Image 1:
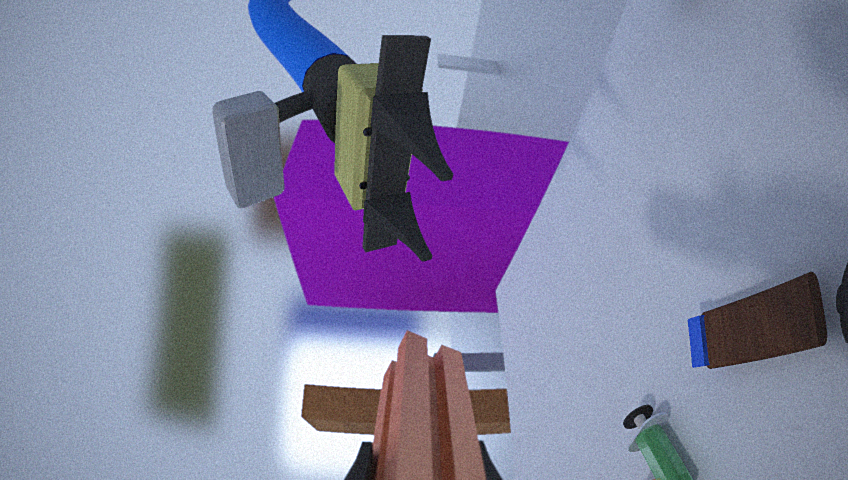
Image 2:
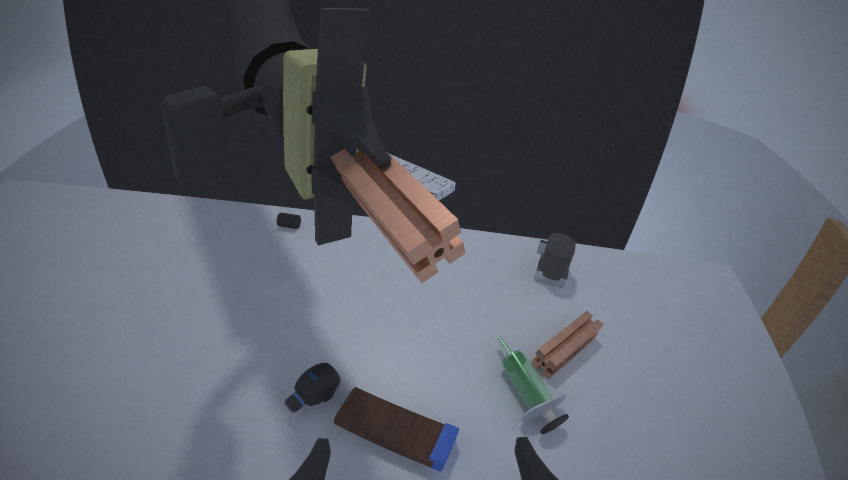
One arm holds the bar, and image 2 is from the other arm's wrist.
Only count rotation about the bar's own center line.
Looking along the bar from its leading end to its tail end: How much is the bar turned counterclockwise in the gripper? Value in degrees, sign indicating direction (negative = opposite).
26
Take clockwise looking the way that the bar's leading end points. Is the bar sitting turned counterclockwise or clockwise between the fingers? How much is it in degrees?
Clockwise, 26 deg
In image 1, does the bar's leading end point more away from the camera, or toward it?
Away
